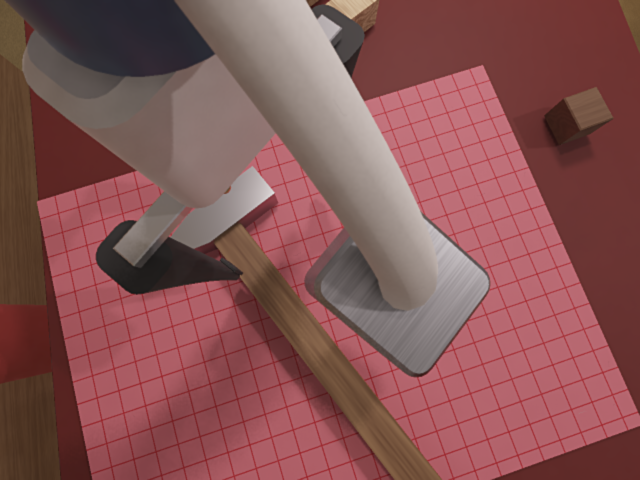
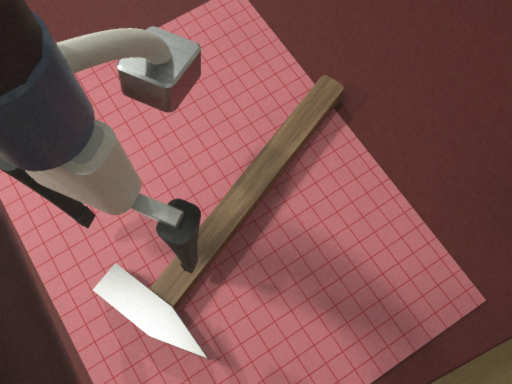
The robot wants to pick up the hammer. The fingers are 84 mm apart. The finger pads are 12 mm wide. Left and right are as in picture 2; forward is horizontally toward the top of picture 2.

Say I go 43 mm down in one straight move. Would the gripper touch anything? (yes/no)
yes
